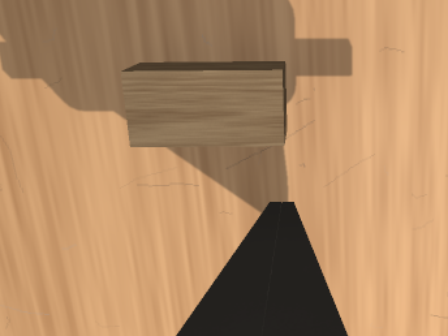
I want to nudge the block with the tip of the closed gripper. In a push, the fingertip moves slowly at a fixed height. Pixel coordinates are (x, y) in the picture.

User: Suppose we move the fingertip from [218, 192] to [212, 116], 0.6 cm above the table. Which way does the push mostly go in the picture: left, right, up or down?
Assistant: up

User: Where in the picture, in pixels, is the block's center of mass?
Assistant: [210, 102]

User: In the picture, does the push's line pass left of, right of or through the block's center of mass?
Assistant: Through it

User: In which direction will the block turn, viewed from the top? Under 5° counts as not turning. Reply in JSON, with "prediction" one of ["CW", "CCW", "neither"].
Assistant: {"prediction": "neither"}
